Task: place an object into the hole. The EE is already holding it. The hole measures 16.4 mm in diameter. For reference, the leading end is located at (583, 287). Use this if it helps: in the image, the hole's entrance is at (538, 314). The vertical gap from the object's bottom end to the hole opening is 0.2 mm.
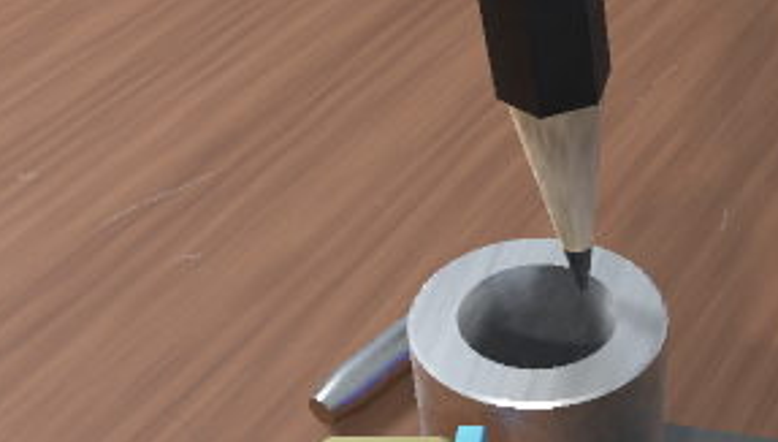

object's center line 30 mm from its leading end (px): (547, 36)
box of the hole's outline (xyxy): [457, 264, 618, 369]
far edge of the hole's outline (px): (537, 264)
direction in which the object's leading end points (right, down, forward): [0.04, 0.68, 0.73]
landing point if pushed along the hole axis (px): (583, 288)
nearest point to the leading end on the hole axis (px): (538, 313)
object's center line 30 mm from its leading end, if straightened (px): (577, 24)
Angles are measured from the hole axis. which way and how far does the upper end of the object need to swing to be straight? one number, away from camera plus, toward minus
+3.1°
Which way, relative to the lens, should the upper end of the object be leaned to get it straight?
Away from the lens
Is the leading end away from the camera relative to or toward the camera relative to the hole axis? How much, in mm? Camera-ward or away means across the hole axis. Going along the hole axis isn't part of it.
away, 3.9 mm
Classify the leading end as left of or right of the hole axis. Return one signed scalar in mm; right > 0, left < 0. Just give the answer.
4.7
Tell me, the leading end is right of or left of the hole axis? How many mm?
right, 4.7 mm
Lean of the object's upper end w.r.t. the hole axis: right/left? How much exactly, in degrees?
left, 5.2°
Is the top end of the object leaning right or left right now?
Left
